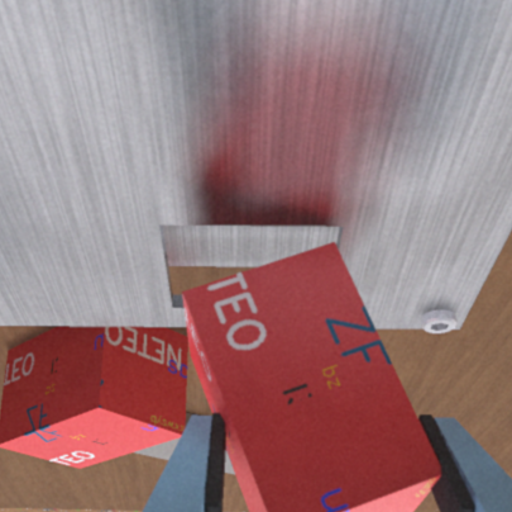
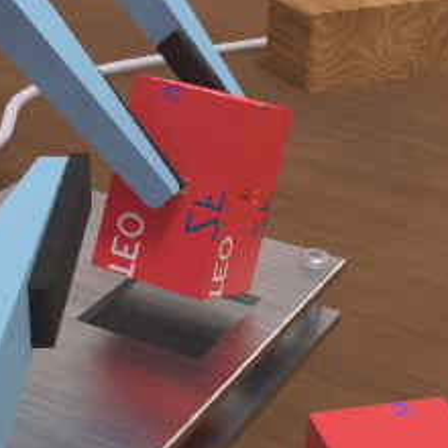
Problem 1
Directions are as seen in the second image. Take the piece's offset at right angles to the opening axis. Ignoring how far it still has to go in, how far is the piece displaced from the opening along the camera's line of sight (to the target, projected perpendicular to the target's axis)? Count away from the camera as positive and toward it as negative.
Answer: +1.4 mm
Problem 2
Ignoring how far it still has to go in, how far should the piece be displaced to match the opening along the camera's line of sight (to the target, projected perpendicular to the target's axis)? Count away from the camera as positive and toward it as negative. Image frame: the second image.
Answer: -1.4 mm
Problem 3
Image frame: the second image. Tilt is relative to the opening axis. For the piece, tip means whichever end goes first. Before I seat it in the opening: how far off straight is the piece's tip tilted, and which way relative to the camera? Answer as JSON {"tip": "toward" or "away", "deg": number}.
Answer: {"tip": "toward", "deg": 18}
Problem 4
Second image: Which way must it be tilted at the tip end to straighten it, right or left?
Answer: right
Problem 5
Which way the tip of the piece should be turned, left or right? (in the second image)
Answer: It should be turned to the right.
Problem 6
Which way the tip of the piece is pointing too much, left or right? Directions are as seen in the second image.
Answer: It points too much to the left.
